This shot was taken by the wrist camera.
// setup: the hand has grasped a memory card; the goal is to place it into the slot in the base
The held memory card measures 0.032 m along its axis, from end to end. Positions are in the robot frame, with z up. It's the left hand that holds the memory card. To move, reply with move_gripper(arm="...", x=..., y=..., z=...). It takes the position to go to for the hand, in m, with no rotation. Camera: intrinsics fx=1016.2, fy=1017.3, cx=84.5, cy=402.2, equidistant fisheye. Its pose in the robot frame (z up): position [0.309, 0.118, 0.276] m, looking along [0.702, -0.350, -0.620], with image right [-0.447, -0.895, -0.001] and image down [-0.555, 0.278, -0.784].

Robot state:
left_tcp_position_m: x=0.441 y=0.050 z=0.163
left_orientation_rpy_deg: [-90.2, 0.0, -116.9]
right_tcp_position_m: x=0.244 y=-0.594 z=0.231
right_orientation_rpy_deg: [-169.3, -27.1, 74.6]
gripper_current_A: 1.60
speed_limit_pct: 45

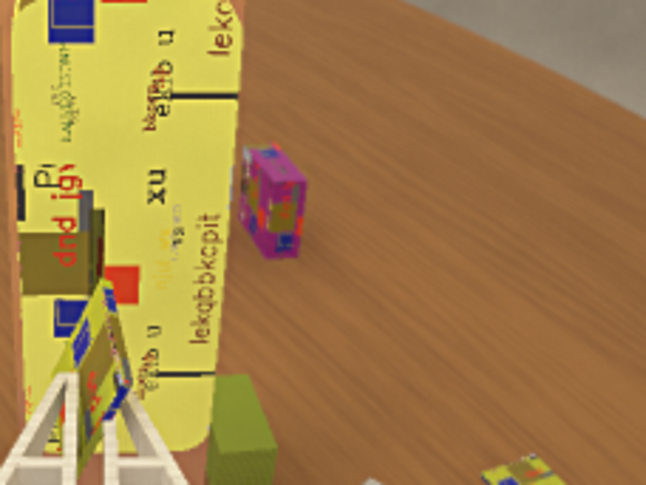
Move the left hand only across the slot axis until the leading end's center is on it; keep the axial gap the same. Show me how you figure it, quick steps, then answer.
Now at x=0.441 y=0.050 z=0.163
Move by x=-0.002 y=-0.004 z=-0.001
x: 0.441 - 0.002 = 0.439
y: 0.050 - 0.004 = 0.046
z: 0.163 - 0.001 = 0.162
Answer: move_gripper(arm="left", x=0.439, y=0.046, z=0.162)
